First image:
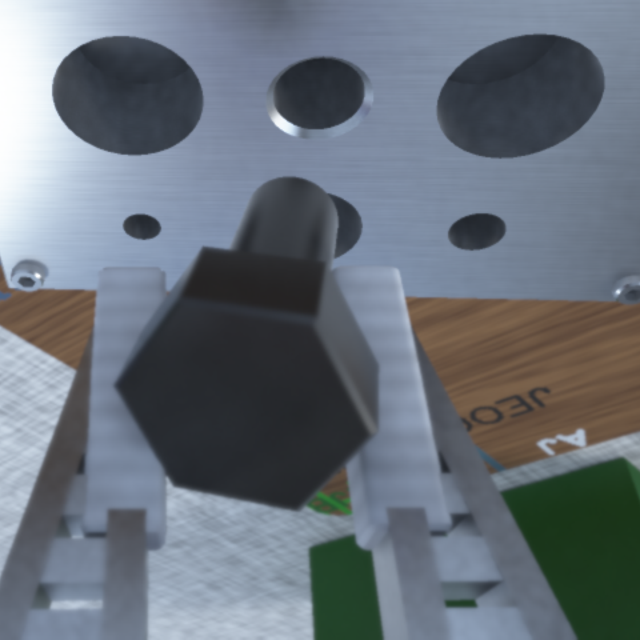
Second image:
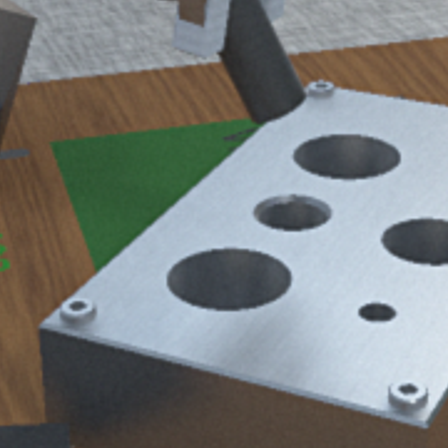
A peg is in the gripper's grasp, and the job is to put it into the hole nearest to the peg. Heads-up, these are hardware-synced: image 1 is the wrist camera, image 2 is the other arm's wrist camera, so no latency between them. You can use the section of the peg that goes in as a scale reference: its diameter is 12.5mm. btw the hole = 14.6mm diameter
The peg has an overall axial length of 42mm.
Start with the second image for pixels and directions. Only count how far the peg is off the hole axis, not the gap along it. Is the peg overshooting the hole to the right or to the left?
left
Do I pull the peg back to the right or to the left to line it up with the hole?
right
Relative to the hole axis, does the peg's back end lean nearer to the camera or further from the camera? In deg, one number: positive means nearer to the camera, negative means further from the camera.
0
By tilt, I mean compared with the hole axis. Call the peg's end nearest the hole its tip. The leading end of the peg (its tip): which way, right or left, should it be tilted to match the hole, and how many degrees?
Left, 25°
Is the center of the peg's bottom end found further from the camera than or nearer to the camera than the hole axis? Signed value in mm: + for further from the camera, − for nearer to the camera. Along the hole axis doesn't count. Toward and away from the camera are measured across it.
-5
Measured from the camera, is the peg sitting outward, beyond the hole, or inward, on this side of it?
Inward
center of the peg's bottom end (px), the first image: (291, 219)
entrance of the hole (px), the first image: (319, 99)
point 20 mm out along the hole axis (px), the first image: (329, 188)
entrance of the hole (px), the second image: (292, 212)
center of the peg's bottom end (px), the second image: (279, 106)
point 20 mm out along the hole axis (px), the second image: (292, 126)
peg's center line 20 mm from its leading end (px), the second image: (236, 22)
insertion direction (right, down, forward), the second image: [0.02, 0.91, 0.42]
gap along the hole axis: 27 mm
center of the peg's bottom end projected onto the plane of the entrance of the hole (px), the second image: (279, 223)
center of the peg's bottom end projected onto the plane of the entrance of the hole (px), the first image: (283, 96)
